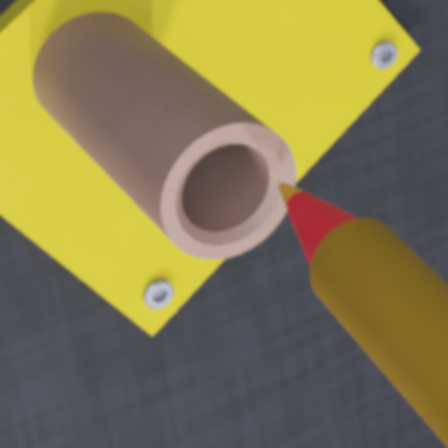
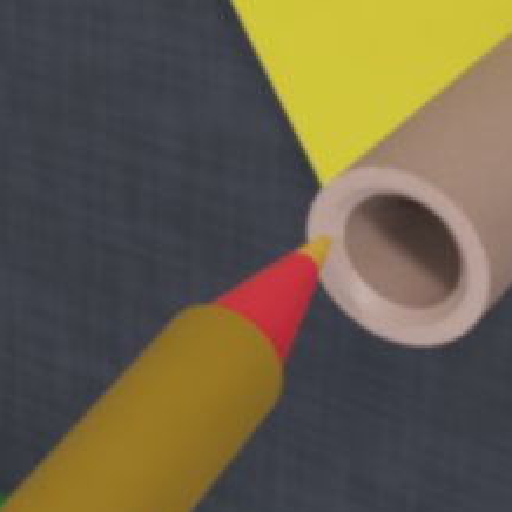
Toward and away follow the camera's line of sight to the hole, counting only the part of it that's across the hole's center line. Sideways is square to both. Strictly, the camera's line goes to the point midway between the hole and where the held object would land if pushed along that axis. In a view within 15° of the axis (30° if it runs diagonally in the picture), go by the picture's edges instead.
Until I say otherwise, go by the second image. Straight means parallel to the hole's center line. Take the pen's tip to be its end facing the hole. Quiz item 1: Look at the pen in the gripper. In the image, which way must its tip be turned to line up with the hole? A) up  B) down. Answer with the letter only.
B
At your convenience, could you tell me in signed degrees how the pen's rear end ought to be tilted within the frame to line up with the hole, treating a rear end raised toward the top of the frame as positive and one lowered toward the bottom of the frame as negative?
+5°
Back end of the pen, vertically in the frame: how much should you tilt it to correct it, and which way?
5°, up
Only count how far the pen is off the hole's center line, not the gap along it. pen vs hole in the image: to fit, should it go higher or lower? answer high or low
low
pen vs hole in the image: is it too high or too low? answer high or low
high
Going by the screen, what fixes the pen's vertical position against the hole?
Bring it lower
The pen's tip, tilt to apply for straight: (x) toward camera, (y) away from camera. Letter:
x
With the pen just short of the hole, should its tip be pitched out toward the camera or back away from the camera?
Out toward the camera
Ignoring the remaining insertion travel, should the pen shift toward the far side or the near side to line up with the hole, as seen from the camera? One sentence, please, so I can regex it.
It should shift toward the near side.
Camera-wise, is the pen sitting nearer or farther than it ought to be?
farther
